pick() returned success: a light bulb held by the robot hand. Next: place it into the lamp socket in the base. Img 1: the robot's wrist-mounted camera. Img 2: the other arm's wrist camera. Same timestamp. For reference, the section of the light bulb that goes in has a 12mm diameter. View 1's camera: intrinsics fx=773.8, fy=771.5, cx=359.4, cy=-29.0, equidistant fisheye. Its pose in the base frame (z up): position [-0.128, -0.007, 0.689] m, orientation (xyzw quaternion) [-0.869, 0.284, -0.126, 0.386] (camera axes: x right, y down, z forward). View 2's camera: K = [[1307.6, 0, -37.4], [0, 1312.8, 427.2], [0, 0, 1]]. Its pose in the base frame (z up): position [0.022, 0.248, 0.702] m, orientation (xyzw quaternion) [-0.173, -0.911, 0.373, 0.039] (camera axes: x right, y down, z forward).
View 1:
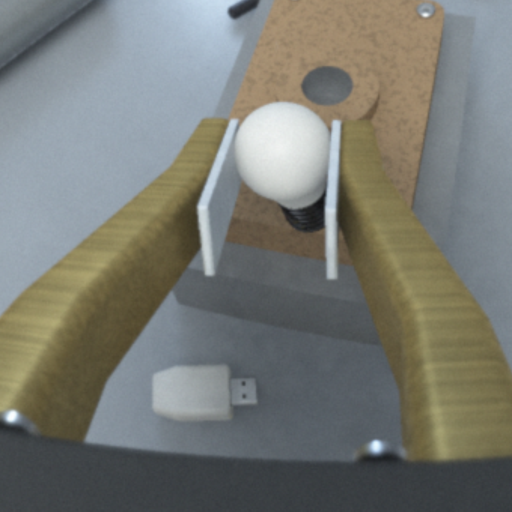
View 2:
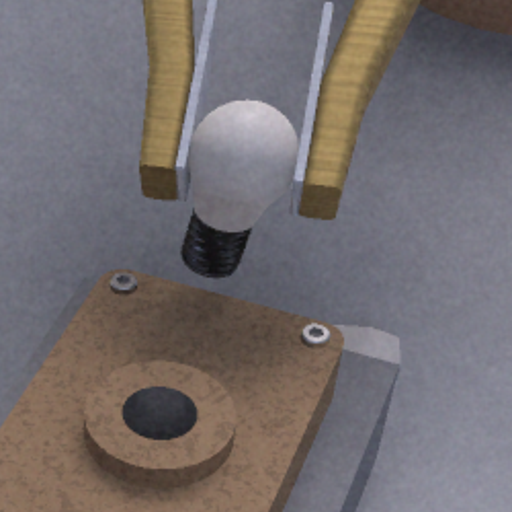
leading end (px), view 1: (311, 211)
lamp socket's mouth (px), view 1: (327, 85)
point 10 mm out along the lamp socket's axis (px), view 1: (326, 60)
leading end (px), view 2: (209, 259)
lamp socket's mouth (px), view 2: (159, 412)
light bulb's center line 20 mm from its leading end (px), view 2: (236, 177)
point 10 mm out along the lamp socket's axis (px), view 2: (162, 372)
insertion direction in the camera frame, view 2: [0.06, 0.69, 0.72]
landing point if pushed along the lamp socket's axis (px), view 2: (207, 274)
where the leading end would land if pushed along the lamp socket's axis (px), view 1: (312, 219)
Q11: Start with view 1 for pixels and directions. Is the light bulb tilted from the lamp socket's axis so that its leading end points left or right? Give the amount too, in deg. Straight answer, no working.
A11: 10° right
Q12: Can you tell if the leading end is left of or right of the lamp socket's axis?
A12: left
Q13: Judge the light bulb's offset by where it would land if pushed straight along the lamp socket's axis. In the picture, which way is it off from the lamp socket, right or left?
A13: left
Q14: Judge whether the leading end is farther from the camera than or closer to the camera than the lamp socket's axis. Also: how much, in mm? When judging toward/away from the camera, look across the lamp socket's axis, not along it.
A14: 40 mm closer
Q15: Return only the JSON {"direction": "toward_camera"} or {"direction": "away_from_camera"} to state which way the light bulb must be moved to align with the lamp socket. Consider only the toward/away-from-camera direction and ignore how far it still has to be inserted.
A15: {"direction": "away_from_camera"}
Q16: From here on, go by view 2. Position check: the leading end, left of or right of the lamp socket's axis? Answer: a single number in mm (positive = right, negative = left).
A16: +7
